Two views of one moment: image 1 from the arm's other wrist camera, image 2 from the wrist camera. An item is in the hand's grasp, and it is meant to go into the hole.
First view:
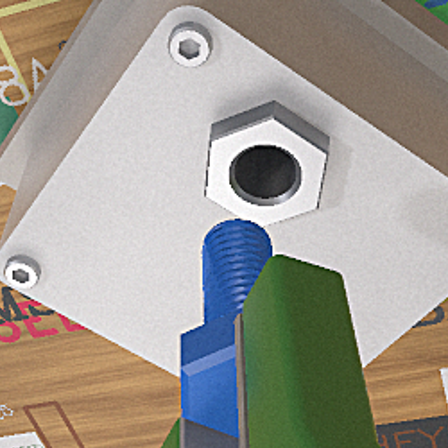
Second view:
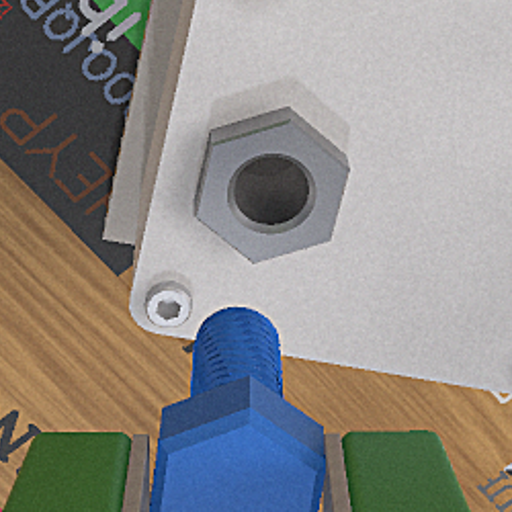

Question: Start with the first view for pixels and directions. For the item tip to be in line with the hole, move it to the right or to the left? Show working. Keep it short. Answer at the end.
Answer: Tip at [236, 245], hole at [265, 176]
Gap along the axis ≈ 26.9 mm
Pushed straight in, it lands at [248, 137]
Its miss has a component of 20.5 px to the left
Scale that way ≈ 6.26 px/mm
Offset = 20.5 / 6.26 = 3.3 mm
So: right
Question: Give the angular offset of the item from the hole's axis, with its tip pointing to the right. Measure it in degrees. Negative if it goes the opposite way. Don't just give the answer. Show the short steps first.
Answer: Tip at [236, 245]
10 mm back along its center line: [239, 292]
If it were straight, that would be at [231, 291]
The difference has a component of 7.2 px to the right
At about 7.41 px/mm, that's 7.2 / 7.41 = 1.0 mm
Its back end leans asin(1.0 / 10) = 6° that way, so its tip points to the left
So: -6
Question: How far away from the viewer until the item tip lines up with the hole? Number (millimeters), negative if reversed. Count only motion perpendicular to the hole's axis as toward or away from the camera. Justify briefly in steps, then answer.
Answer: The first view: tip at [236, 245], hole at [265, 176]
The second view: tip at [236, 343], hole at [271, 194]
Let g be the gap along the axis, d the offset away from the first view's camera, and s the offset to the right in the first view
s ≈ -3.3 mm
In the first view it looks 9.7 mm out along the axis: 0.57 g + 0.82 d + 0.01 s = 9.7
In the second view it looks -6.1 mm across the axis (right is positive): 0.98 d - 0.22 s = -6.1
Solving: g = 27.1 mm, d = -7.0 mm
So: 7.0
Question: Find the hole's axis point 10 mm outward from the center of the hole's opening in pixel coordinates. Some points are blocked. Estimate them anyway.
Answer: [261, 213]
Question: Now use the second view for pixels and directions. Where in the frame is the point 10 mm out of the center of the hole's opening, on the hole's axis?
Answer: [276, 230]
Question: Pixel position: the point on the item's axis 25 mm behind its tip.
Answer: [236, 471]
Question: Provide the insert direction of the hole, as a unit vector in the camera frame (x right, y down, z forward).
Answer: [-0.04, -0.32, 0.95]
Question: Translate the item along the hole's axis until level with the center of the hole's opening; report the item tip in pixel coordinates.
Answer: [231, 230]
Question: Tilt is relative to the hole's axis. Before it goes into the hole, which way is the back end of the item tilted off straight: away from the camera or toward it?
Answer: The back end is tilted 5° toward the camera.
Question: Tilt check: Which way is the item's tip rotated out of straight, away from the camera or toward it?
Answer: The tip is rotated 5° away from the camera.
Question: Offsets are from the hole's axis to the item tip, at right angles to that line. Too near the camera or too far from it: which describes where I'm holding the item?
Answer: Too far from it.
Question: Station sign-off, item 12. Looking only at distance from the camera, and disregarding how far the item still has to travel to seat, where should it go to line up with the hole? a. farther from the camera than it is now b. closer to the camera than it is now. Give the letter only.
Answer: b
